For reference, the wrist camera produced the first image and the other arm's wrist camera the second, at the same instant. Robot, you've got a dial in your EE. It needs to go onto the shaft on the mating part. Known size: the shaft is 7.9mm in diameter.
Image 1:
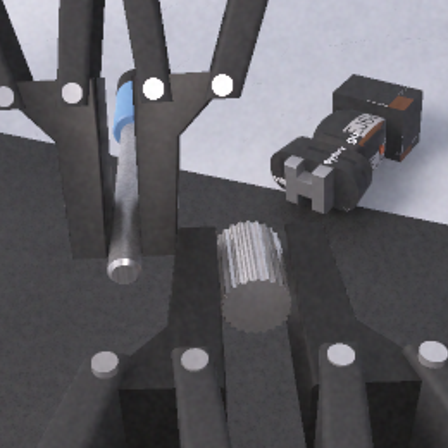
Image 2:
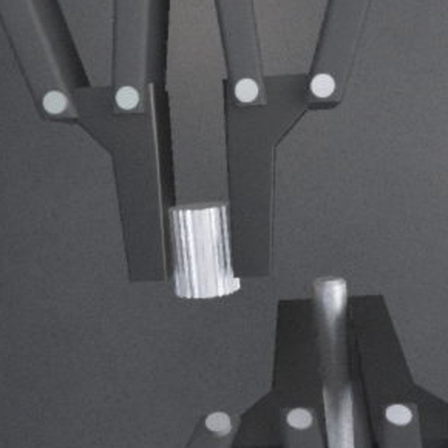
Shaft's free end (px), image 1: [124, 274]
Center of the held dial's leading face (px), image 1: [247, 247]
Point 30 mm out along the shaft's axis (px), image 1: [117, 379]
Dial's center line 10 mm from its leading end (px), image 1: [251, 277]
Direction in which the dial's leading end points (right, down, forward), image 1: [-0.02, -0.54, 0.84]
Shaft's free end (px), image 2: [328, 278]
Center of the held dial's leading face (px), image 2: [207, 289]
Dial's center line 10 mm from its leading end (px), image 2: [203, 246]
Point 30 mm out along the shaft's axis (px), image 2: [321, 148]
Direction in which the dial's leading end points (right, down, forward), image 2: [0.09, 0.98, 0.17]
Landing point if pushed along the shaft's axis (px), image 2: [207, 291]
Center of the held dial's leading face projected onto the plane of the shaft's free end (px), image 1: [246, 246]
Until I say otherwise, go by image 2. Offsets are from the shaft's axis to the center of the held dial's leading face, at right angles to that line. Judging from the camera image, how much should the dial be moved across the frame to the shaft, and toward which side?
28 mm toward the right
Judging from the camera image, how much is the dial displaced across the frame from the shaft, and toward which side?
28 mm toward the left
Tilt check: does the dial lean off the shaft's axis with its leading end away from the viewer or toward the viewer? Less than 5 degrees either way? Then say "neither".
neither
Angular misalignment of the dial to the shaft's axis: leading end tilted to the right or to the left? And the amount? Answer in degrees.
Right, 1 degree
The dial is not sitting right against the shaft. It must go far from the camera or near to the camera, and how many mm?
Far from the camera, by 6 mm.
